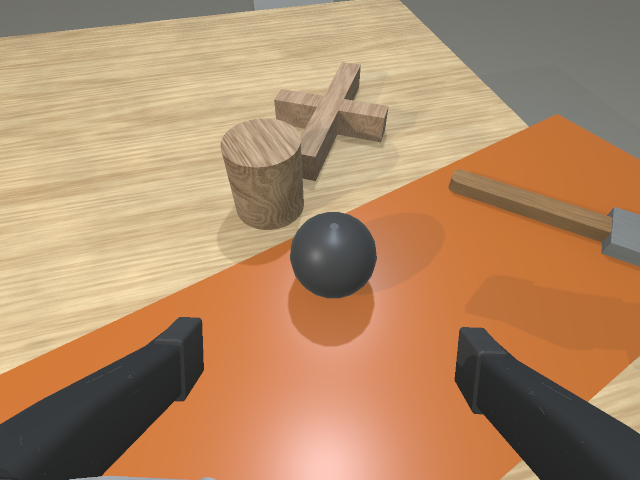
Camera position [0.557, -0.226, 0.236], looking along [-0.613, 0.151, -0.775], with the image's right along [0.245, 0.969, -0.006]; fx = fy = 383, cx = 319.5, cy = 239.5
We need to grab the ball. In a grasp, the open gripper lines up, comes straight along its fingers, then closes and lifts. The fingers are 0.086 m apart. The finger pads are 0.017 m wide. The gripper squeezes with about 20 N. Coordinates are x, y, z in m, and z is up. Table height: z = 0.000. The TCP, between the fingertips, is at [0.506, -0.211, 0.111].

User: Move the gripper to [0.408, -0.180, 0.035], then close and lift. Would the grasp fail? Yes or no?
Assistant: No

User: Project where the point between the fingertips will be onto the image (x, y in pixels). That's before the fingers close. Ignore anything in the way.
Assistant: [332, 248]

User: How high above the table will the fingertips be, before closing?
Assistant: 0.035 m

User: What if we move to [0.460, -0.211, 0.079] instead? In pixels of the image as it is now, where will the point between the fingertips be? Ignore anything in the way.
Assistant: [303, 289]

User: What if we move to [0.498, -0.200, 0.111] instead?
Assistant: [351, 322]
